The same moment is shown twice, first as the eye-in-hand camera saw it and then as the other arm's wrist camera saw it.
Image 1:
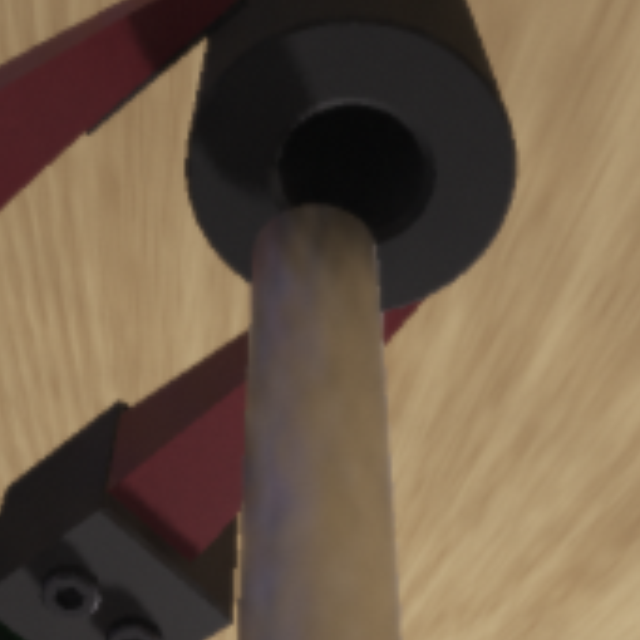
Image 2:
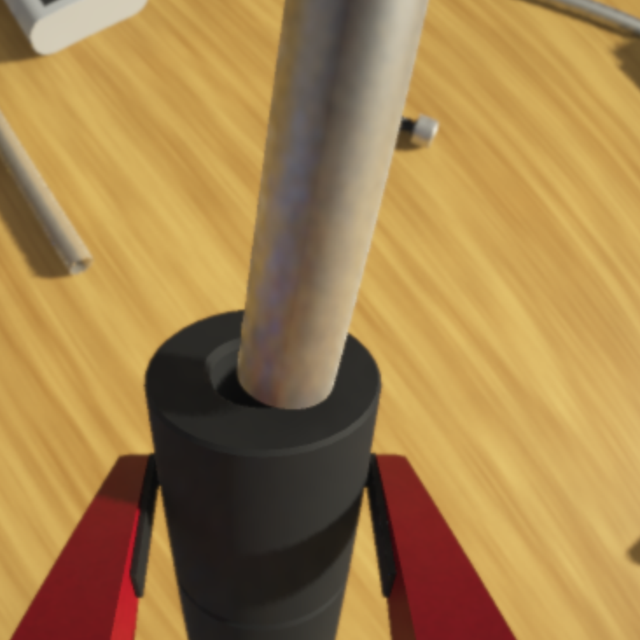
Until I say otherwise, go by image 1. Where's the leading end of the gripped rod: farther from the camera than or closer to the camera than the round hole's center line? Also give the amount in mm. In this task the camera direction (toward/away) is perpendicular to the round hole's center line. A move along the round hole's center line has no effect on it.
Farther, 4.4 mm
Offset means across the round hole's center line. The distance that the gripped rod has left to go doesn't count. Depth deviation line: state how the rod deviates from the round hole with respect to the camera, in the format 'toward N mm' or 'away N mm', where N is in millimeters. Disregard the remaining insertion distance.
away 4.4 mm
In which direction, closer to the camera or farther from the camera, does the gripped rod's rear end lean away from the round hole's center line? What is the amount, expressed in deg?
Farther, 8.4°
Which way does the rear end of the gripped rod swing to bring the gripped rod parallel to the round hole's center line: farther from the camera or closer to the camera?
Closer
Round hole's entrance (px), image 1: (351, 175)
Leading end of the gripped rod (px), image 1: (314, 255)
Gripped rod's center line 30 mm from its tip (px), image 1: (318, 605)
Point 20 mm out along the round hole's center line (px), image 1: (362, 325)
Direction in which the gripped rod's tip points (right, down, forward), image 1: [0.00, -0.77, 0.64]
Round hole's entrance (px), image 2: (262, 368)
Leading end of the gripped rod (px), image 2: (285, 373)
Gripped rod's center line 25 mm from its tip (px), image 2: (340, 84)
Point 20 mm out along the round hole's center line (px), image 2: (263, 163)
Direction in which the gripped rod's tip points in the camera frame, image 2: [-0.11, 0.68, 0.72]
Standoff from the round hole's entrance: 3.2 mm
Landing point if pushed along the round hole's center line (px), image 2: (284, 402)
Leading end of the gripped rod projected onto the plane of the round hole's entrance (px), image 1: (314, 234)
